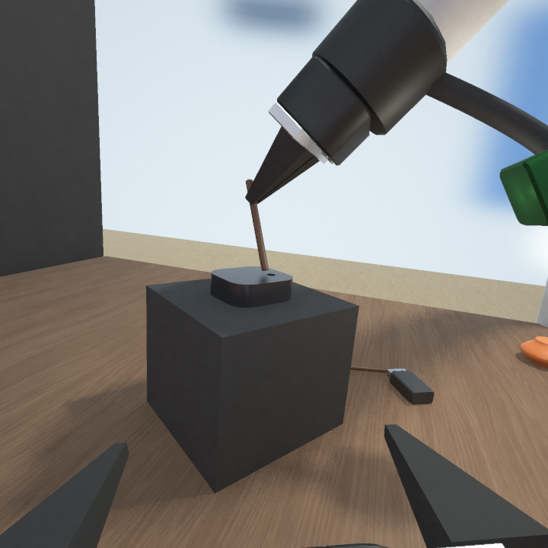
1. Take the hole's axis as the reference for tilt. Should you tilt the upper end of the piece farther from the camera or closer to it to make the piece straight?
closer
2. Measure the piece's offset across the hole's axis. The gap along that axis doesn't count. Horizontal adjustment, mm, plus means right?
4.2 mm
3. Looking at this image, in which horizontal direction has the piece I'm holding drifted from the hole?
To the left.
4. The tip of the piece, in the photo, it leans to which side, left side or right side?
right
